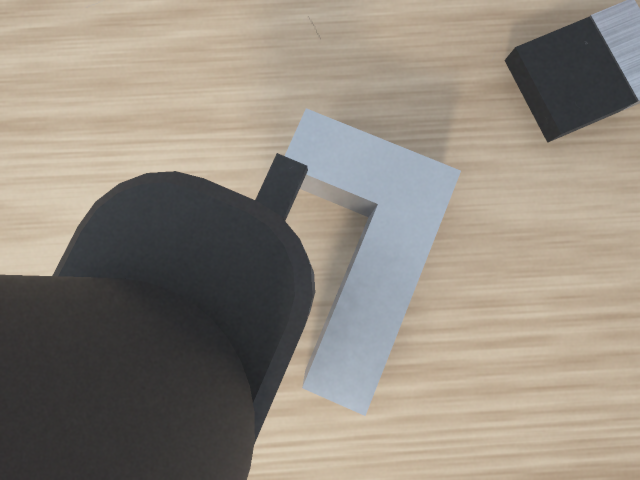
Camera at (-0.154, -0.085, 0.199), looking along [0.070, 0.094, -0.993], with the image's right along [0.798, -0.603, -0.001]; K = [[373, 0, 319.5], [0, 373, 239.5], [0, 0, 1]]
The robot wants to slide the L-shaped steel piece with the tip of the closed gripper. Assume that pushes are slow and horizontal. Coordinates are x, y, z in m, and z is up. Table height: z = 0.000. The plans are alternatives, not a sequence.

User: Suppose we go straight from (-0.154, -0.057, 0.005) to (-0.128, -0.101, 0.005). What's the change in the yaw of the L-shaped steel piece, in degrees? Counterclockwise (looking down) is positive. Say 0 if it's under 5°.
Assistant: 10

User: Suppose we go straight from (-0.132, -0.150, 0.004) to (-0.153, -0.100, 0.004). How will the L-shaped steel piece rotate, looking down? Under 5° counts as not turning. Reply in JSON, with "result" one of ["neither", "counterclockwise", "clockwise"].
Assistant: {"result": "clockwise"}
